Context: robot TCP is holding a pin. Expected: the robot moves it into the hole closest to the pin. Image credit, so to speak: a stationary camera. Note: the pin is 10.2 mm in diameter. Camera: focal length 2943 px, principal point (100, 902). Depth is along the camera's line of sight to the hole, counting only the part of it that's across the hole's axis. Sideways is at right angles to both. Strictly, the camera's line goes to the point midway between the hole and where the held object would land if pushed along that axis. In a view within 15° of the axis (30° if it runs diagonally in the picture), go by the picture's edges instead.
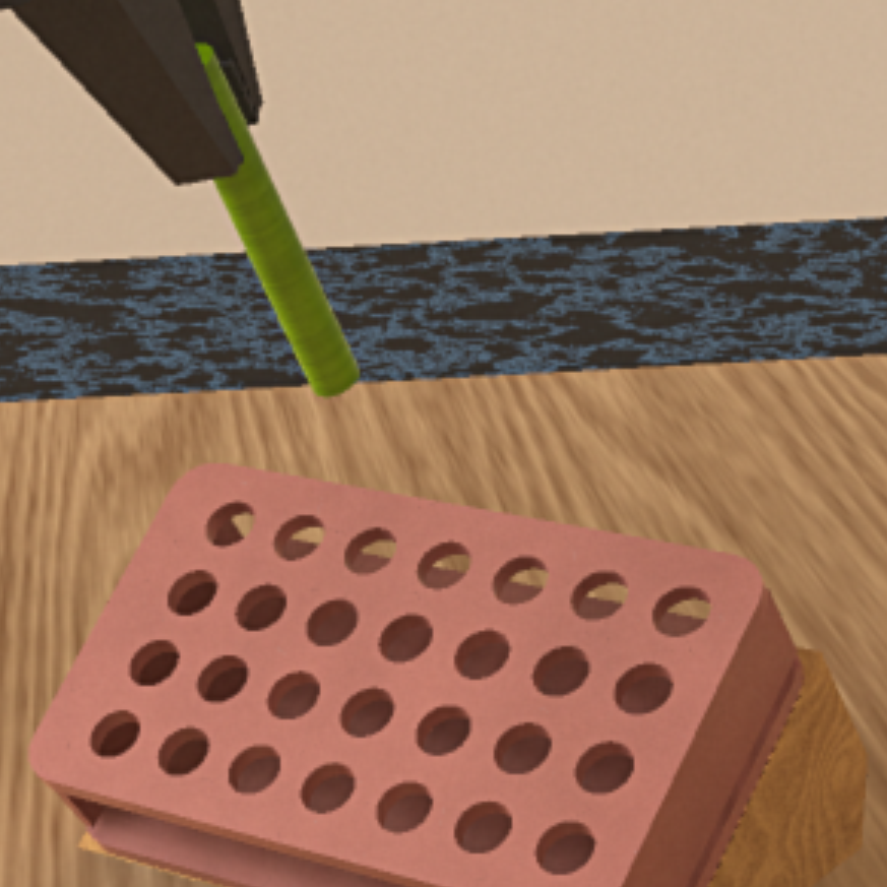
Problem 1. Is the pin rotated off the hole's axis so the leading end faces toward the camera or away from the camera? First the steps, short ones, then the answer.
If it were straight, the pin would be seen about 46° from end-on
It's seen about 55° from end-on
Its tail end leans 55 - 46 = 9° away from the camera, so its leading end points toward the camera
Answer: Toward
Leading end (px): (336, 379)
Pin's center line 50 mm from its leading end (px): (244, 183)
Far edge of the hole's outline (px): (432, 547)
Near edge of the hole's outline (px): (454, 583)
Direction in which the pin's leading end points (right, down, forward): [0.40, 0.63, 0.67]
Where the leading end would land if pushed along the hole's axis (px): (444, 559)
